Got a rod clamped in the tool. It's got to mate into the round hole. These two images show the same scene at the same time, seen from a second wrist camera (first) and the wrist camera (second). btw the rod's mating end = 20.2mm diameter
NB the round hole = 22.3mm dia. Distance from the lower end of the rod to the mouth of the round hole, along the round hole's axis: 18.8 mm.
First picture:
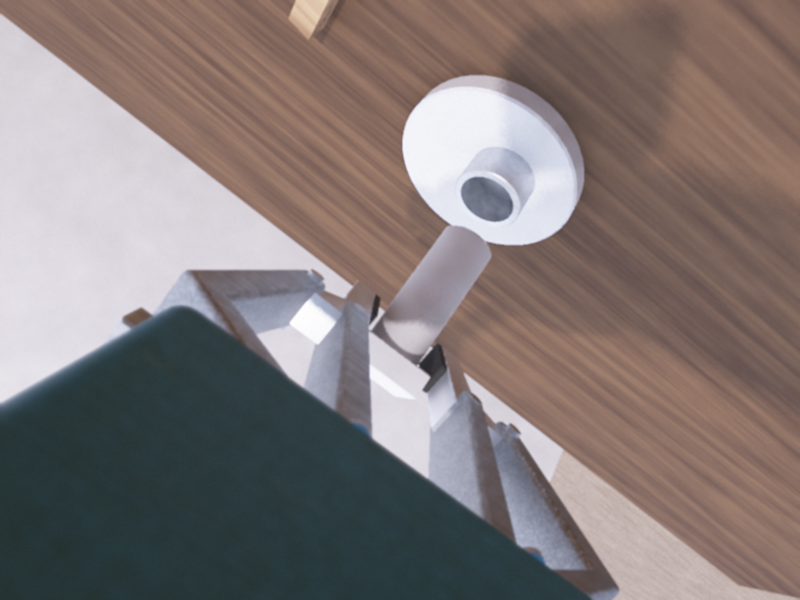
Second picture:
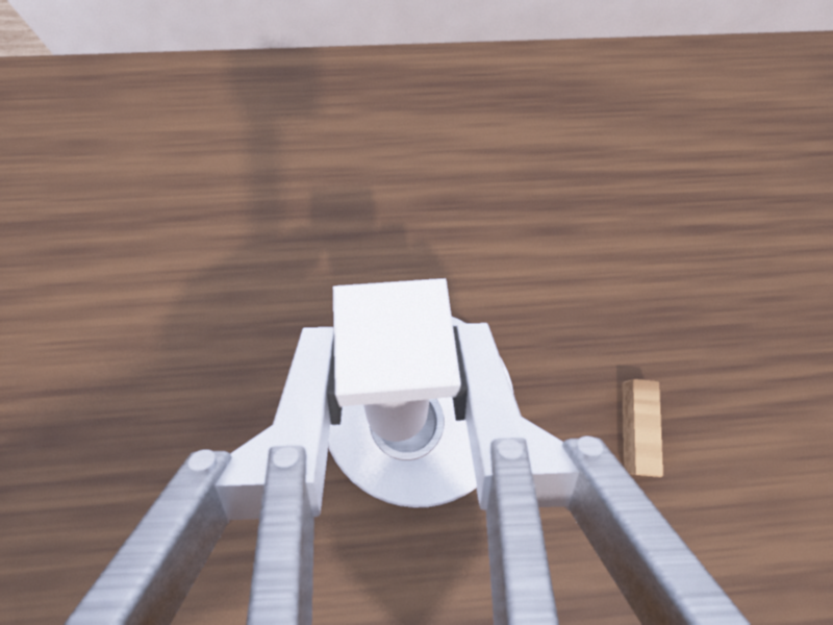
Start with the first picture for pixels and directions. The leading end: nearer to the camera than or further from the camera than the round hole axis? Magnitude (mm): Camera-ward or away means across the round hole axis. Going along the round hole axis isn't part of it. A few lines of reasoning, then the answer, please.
Leading end at (469, 241), round hole at (486, 200)
Gap along the axis ≈ 18.8 mm
Pushed straight in, it lands at (490, 208)
Its miss has a component of 5.0 px further from the camera
Scale that way ≈ 1.77 px/mm
Offset = 5.0 / 1.77 = 2.8 mm
=> Further, 2.8 mm
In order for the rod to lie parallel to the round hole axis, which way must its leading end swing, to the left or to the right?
Left
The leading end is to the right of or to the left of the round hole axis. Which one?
Right
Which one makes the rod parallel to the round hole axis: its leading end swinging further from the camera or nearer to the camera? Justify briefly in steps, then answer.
If it were straight, the rod would be seen about 53° from end-on
It's seen about 64° from end-on
Its tail end leans 64 - 53 = 11° further from the camera, so its leading end points nearer to the camera
=> Further
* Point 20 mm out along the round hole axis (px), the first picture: (463, 234)
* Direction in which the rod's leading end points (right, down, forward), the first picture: [0.57, -0.78, 0.26]
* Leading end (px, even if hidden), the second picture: (396, 411)
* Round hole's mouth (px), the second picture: (406, 421)
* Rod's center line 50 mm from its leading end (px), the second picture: (394, 352)
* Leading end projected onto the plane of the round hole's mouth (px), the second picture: (396, 415)
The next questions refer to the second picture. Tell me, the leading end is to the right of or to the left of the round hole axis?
Left
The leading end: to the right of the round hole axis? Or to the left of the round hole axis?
Left
